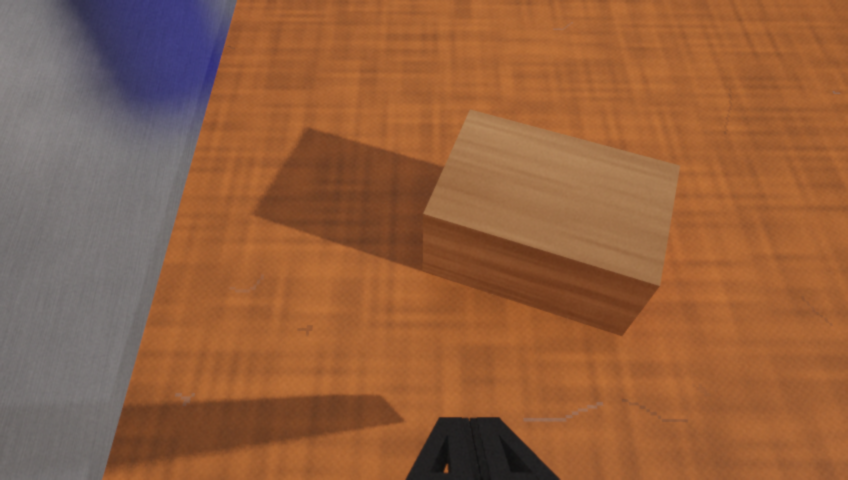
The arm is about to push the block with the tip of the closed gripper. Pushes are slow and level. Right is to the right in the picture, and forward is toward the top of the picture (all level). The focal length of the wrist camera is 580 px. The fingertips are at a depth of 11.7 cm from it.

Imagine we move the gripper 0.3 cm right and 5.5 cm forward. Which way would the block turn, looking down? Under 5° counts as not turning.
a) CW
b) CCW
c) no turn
a
